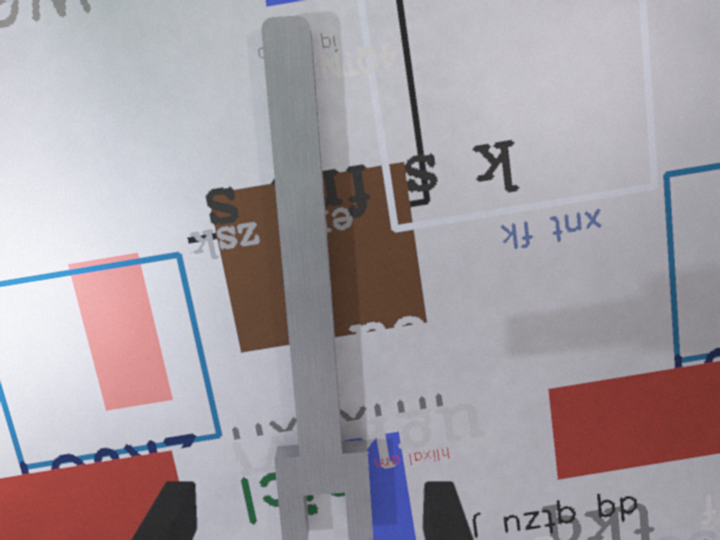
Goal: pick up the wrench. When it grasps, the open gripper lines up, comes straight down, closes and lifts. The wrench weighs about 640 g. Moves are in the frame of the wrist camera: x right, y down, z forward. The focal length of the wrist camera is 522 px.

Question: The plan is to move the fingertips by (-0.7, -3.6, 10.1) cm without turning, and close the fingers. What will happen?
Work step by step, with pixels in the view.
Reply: Open fingertips: (246, 341) and (383, 342)
Their height above the table: 0.8 cm
Way in: clear.
The fingers overlap it by 0.5 cm from their tips.
Width at the pads: 2.2 cm
Once gripped, the pads press on it about 5° from head-on.
Weight: about 640 g
Center of mass: (311, 323), 1.0 cm horizontally from the middle of where it's gripped
The pads can hold that.
Answer: It's held firmly, and lifts cleanly.

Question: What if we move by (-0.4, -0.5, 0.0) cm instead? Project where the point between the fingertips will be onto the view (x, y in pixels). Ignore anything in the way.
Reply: (297, 488)

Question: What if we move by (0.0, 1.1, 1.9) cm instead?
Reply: (316, 511)

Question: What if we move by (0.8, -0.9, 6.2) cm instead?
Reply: (342, 416)

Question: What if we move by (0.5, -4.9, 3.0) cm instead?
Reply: (332, 332)
